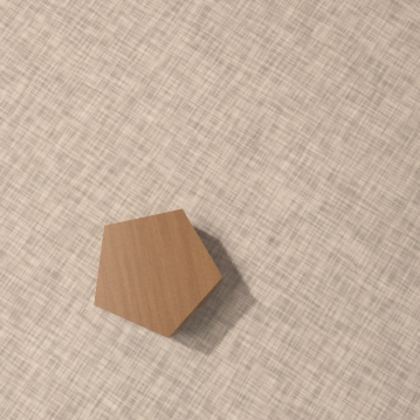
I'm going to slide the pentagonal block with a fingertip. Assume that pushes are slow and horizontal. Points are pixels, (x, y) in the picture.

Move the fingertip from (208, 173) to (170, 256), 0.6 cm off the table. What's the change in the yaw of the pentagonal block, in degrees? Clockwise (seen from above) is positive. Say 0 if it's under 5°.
0
